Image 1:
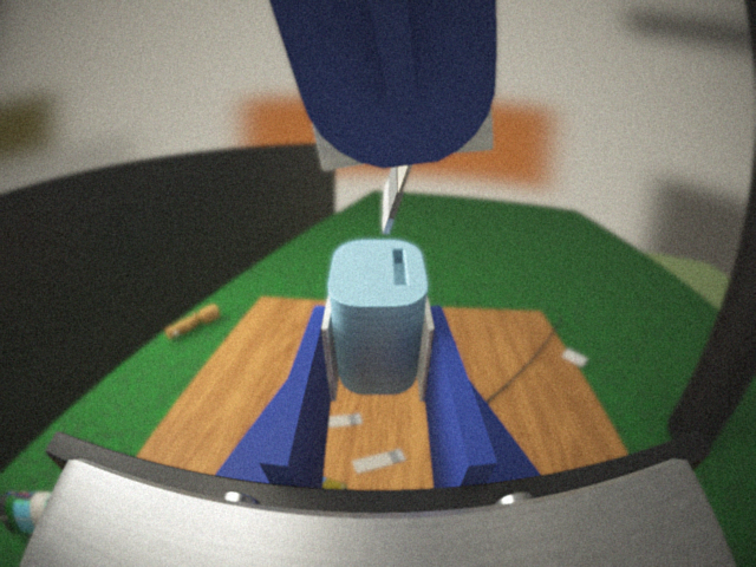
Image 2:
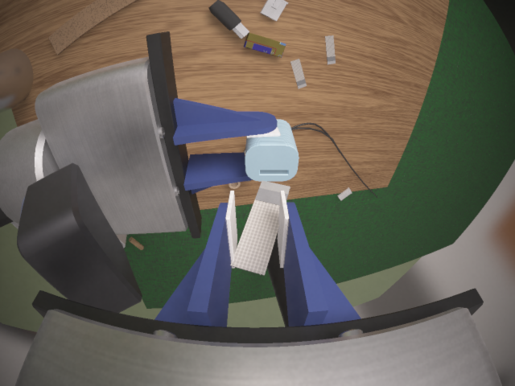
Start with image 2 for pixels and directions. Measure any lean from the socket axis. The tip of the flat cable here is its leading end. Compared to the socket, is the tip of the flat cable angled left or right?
Right.

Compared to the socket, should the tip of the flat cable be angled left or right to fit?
Left.

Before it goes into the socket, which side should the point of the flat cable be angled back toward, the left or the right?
It should be angled back toward the left.

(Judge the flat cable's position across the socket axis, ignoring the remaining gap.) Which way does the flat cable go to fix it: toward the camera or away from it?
Away from the camera, 3.1 mm.

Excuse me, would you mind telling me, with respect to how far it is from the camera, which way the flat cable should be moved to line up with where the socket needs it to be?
Farther from the camera

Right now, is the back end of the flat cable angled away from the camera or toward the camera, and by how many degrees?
Away from the camera, 11 degrees

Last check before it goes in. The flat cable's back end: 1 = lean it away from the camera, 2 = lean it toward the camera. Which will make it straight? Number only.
2

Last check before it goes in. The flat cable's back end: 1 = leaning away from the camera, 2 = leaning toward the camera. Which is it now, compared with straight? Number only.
1
